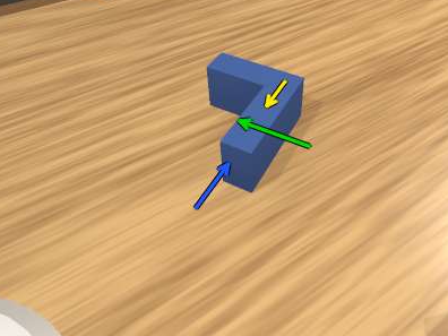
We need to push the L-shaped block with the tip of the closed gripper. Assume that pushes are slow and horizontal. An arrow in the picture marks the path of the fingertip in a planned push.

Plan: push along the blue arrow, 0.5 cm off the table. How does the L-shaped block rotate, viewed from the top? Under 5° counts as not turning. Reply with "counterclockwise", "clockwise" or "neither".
neither
